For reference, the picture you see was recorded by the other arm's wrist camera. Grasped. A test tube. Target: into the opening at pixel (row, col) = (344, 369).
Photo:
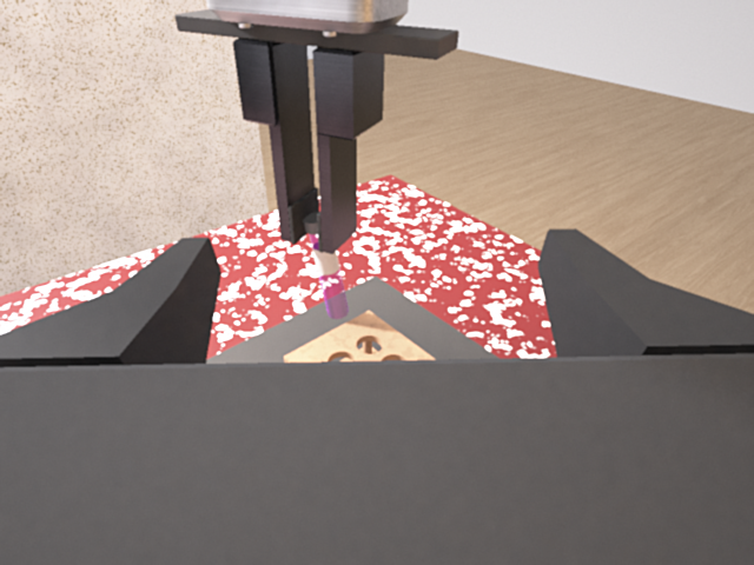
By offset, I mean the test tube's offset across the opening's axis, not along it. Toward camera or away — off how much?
22.0 mm away from the camera.

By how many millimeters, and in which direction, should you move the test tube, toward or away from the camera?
22.0 mm toward the camera

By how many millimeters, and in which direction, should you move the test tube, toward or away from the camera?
22.0 mm toward the camera

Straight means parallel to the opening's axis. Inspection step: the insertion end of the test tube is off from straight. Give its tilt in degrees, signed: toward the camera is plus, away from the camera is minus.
5°

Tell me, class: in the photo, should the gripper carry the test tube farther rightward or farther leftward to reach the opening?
It should carry it farther rightward.

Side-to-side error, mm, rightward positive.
-15.1 mm

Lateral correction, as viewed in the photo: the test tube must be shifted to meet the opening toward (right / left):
Right

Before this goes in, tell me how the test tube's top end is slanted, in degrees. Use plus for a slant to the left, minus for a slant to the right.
+9°

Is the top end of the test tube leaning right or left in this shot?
Left.

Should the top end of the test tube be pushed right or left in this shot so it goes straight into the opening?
Right.
